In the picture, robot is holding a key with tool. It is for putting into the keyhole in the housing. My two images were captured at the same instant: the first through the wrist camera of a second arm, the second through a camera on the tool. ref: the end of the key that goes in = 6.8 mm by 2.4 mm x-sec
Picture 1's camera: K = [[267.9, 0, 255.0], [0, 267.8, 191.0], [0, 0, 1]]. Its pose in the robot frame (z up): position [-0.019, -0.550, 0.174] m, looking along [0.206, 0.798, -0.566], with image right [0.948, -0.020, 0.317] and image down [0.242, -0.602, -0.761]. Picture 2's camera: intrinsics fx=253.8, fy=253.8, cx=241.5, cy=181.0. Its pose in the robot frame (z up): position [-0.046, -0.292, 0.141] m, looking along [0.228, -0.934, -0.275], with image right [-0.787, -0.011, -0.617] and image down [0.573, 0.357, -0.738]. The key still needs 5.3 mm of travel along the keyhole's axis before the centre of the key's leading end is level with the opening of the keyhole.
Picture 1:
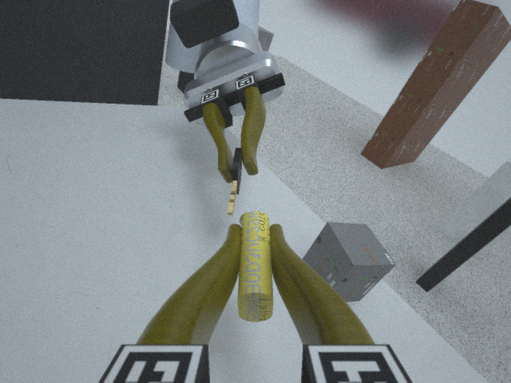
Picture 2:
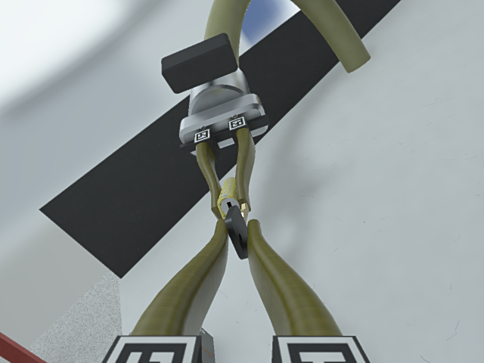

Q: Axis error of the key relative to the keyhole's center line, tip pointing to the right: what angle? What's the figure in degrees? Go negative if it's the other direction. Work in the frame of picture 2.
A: 4

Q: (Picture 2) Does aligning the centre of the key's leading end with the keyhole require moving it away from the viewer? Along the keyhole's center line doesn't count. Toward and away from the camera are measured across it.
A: Yes

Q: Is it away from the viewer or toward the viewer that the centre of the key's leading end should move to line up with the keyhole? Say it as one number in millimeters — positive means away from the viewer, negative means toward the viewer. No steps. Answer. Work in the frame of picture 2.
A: 5.2

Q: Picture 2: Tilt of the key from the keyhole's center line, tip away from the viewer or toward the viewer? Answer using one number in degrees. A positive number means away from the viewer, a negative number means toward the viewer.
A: 0

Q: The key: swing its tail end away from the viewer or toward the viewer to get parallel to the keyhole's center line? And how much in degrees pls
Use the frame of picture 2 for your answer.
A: 0°

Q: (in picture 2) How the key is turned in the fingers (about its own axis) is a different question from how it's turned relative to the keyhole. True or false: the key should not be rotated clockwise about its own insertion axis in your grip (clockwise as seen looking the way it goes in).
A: False
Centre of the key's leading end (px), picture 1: (230, 213)
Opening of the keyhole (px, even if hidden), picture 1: (251, 220)
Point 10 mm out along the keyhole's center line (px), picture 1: (252, 207)
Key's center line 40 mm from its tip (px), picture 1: (237, 167)
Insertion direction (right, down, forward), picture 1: [0.00, 0.65, -0.76]
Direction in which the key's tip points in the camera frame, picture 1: [-0.05, 0.67, -0.74]
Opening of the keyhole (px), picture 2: (230, 206)
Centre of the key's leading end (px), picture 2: (245, 205)
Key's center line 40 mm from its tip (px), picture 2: (238, 234)
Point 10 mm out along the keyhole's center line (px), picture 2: (228, 212)
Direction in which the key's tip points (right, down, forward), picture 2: [0.11, -0.30, 0.95]
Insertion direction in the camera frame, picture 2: [0.05, -0.31, 0.95]
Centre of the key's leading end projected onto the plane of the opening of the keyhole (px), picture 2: (245, 202)
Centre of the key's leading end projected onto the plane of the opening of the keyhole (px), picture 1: (229, 221)

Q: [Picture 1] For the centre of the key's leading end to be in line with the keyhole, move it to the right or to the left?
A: Right

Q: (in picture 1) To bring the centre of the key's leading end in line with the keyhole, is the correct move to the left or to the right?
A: Right

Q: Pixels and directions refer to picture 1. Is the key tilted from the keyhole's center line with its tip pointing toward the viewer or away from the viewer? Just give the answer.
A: Away

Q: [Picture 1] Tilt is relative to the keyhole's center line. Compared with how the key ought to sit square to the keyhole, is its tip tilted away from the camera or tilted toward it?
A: Away from the camera
